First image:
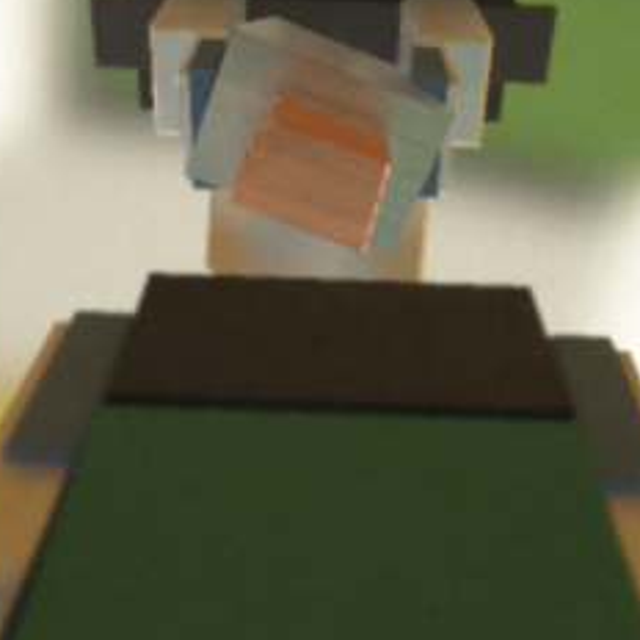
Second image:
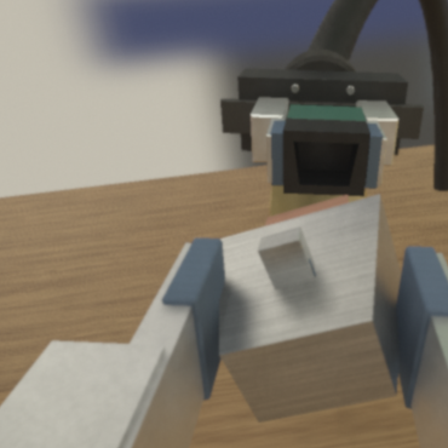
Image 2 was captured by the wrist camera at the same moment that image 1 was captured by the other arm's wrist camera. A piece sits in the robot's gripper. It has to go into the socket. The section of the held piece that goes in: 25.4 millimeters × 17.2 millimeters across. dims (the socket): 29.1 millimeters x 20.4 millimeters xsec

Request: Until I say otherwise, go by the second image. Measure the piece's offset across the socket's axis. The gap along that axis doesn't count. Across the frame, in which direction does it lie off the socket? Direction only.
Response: left
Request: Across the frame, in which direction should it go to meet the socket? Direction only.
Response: right
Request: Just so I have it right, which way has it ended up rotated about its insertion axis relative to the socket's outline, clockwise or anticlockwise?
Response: Anticlockwise
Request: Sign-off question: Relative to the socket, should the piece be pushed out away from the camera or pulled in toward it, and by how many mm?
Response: Out away from the camera, 3 mm
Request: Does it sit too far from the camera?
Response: No.
